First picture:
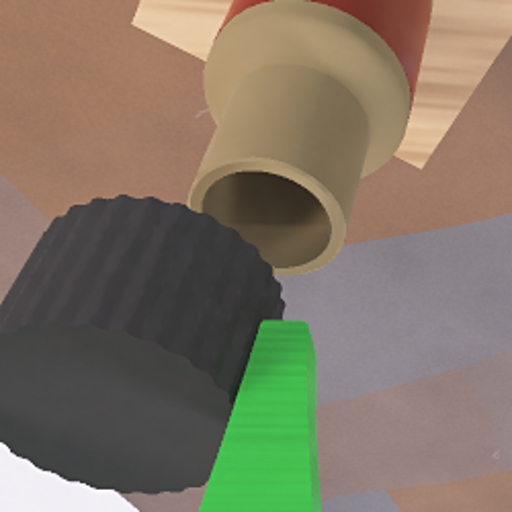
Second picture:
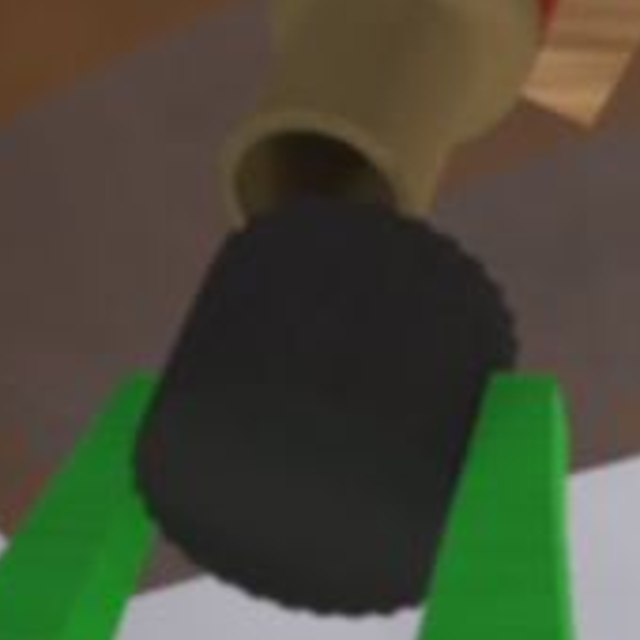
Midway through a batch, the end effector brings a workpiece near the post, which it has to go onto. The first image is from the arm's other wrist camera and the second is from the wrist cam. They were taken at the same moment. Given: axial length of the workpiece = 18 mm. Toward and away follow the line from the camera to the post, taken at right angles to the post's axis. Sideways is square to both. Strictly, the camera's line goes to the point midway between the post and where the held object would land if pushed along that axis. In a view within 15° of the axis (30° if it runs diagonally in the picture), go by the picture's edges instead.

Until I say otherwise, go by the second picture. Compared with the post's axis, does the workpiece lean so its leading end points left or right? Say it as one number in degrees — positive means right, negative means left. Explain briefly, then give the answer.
Leading end at [361, 324]
10 mm back along its center line: [326, 424]
If it were straight, that would be at [324, 423]
The difference has a component of 2.2 px right
At about 14.03 px/mm, that's 2.2 / 14.03 = 0.2 mm
Its back end leans asin(0.2 / 10) = 1° that way, so its leading end points left
Answer: -1
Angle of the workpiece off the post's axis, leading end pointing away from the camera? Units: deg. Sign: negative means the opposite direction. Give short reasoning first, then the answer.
Leading end at [361, 324]
10 mm back along its center line: [326, 424]
If it were straight, that would be at [324, 423]
The difference has a component of 0.2 px away from the camera
At about 9.13 px/mm, that's 0.2 / 9.13 = 0.0 mm
Its back end leans asin(0.0 / 10) = 0° that way
Answer: 0
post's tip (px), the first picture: [267, 221]
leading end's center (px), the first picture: [164, 288]
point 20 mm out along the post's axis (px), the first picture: [225, 346]
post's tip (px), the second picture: [315, 201]
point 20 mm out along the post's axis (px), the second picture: [236, 378]
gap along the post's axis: 12.9 mm
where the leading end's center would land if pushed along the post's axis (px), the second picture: [405, 213]
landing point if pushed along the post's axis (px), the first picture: [197, 210]
